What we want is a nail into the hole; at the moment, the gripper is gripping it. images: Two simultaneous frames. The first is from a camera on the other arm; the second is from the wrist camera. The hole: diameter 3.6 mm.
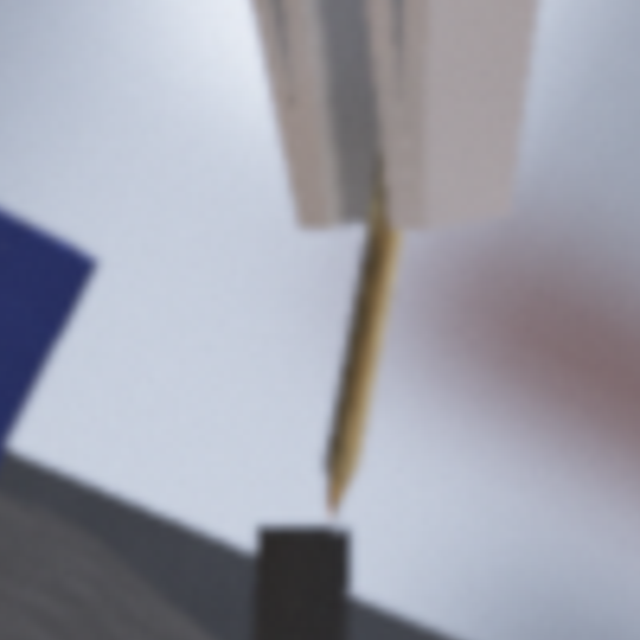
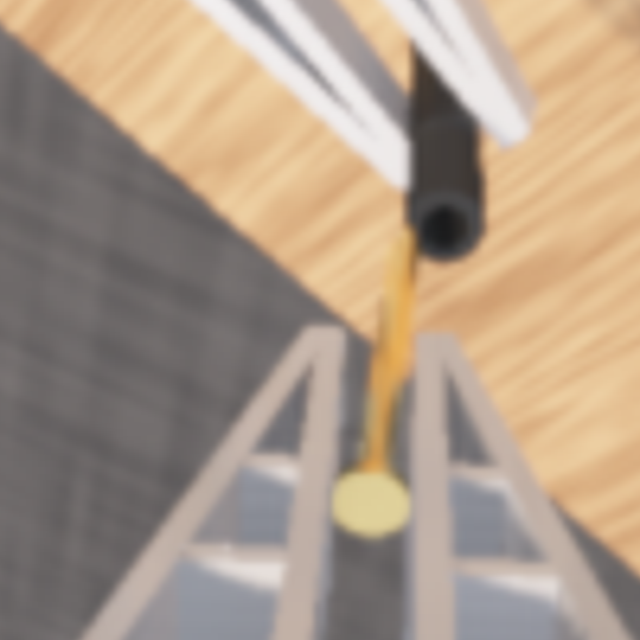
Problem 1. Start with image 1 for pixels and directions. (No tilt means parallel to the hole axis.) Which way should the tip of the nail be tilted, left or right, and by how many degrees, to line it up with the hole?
Right, 8 degrees
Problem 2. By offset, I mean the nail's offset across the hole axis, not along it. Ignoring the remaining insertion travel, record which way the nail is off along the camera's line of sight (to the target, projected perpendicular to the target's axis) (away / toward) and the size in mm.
Toward, 2.1 mm
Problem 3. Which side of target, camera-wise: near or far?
Near.
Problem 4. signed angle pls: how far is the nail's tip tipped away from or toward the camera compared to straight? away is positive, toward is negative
-4°
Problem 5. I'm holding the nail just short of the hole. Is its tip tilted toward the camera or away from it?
Toward the camera.
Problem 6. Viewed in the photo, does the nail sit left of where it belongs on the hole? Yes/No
No
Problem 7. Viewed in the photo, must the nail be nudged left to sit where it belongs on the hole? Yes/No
Yes
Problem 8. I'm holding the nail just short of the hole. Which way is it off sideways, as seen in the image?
Right.
